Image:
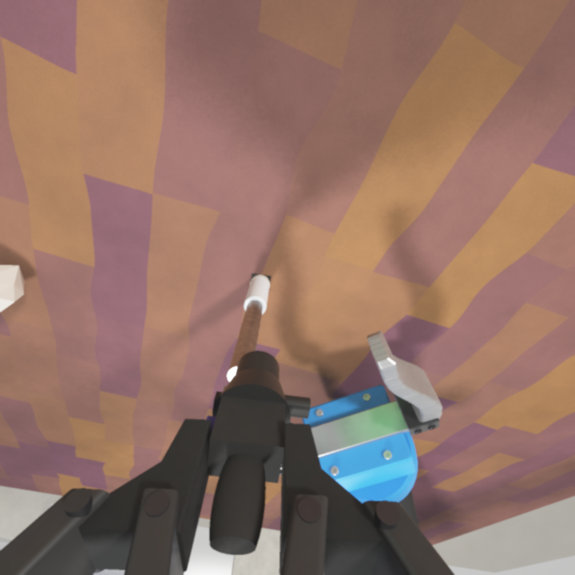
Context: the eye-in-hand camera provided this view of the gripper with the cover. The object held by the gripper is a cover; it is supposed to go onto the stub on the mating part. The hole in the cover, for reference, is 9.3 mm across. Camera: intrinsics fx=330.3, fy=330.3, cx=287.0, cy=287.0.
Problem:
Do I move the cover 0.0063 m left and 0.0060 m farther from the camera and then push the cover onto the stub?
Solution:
Yes. It's already straight, so go ahead.
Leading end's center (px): (258, 368)
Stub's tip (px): (239, 376)
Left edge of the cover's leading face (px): (237, 364)
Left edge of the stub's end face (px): (227, 374)
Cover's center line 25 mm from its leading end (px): (251, 419)
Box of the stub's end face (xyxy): [227, 366, 250, 386]
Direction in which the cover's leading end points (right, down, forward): [0.00, -0.36, 0.93]
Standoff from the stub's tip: 0.0014 m
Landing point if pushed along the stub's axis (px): (258, 366)
